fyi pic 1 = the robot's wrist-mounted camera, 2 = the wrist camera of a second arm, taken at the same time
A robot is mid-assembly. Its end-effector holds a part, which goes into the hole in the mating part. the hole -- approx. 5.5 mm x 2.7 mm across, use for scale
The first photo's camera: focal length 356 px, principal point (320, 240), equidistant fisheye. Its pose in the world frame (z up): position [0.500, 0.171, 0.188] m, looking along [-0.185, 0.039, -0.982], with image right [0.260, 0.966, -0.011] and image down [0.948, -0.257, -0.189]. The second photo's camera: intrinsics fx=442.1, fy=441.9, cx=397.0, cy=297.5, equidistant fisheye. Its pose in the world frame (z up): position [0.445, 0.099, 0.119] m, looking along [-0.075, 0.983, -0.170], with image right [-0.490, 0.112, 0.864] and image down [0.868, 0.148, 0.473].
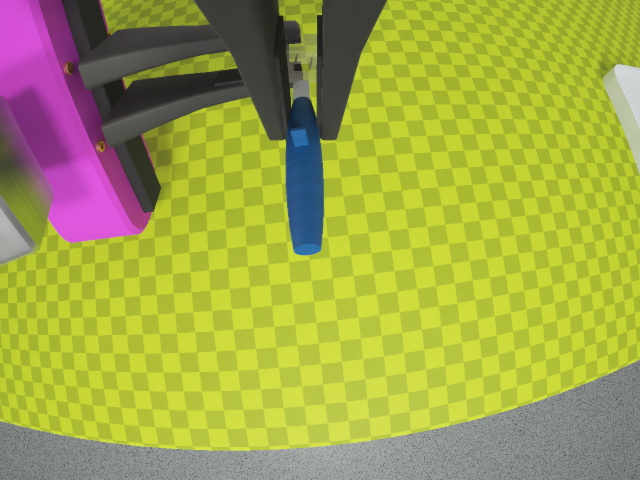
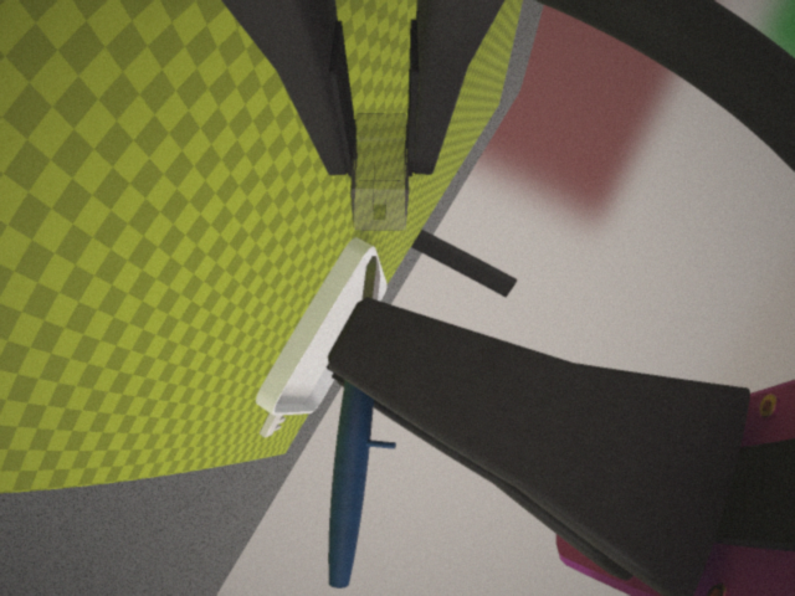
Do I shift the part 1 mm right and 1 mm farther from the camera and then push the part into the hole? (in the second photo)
No. That move goes the wrong way. Swing the part's rear end 5.6° right and 6.5° closer to the camera, pivoting on its tip. Turn it 8.9° clockwise, as seen from its rear end. Move the part 1 mm right and 1 mm closer to the camera. Then push it straight in.
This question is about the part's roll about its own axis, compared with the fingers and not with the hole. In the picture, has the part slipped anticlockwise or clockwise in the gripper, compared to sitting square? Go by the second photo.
anticlockwise
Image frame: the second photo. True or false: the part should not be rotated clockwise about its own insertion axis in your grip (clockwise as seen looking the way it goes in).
False
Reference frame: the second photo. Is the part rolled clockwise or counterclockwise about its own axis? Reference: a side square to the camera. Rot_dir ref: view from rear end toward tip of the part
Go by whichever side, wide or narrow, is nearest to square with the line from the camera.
Counterclockwise
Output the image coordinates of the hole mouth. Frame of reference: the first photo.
(301, 67)
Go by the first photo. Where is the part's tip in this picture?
(301, 81)
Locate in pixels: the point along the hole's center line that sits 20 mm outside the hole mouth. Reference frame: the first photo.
(294, 91)
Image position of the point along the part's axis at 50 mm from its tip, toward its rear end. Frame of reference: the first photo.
(305, 200)
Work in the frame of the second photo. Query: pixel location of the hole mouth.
(379, 212)
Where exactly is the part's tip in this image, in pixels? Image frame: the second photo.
(375, 257)
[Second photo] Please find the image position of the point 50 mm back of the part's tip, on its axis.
(345, 520)
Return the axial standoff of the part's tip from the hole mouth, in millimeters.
10 mm
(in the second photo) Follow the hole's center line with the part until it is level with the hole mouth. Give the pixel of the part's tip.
(376, 214)
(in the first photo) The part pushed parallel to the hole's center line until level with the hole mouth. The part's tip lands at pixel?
(304, 69)
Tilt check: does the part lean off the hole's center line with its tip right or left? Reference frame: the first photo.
Left
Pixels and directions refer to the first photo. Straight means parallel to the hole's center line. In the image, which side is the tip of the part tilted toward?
Left
